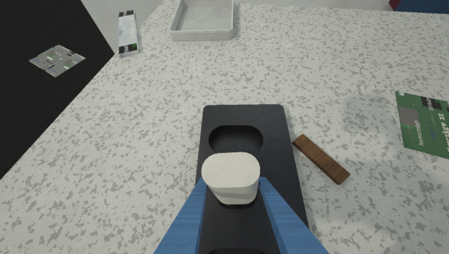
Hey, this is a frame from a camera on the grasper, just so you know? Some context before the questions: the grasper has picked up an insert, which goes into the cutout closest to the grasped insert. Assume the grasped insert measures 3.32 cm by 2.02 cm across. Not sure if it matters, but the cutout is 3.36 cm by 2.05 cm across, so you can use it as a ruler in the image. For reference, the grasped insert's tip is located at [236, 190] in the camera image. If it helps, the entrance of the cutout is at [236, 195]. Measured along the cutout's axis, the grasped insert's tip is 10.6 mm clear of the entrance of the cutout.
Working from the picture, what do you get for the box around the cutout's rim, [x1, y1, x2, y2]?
[217, 183, 256, 208]
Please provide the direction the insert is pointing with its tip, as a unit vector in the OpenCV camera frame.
[0.12, 0.54, 0.83]
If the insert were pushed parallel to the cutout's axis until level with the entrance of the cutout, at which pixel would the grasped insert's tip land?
[235, 193]
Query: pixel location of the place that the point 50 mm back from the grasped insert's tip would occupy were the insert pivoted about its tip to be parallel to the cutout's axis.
[237, 170]
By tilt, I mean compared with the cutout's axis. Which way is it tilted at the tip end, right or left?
right
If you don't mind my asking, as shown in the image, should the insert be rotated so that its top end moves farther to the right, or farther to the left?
Its top end should move 4° farther to the right.
